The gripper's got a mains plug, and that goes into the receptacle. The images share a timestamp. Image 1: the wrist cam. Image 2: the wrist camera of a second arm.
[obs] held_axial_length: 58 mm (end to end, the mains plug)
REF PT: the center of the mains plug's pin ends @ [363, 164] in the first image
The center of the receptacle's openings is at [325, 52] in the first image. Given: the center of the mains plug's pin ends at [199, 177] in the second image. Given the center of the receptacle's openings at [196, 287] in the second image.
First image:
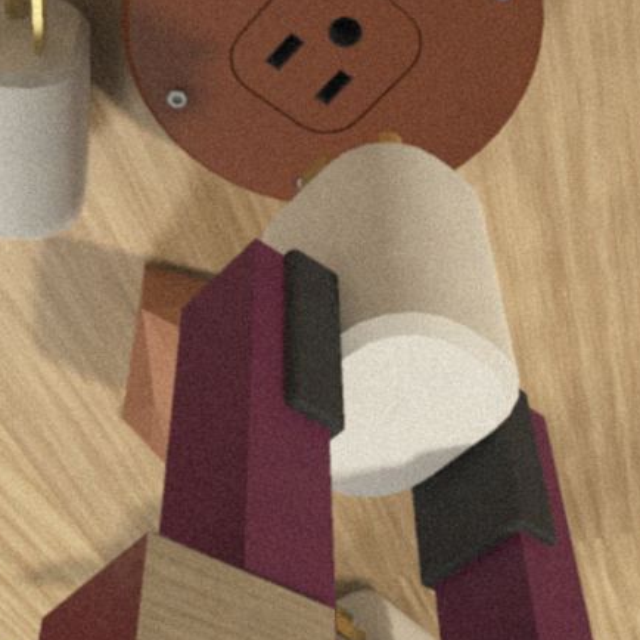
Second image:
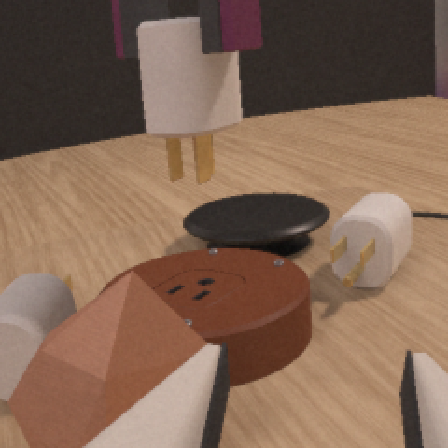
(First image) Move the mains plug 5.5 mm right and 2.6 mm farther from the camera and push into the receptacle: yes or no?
No. That move goes the wrong way. Shift the mains plug 5.5 mm left and 2.6 mm farther from the camera. Then guide it straight in.
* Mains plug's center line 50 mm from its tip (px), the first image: [384, 377]
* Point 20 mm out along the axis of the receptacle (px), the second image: [190, 237]
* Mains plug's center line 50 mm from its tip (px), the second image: [187, 40]
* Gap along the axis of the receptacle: 41.8 mm
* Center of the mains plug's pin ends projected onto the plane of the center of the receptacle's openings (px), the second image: [209, 282]
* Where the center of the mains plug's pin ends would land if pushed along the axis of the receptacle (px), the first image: [352, 39]
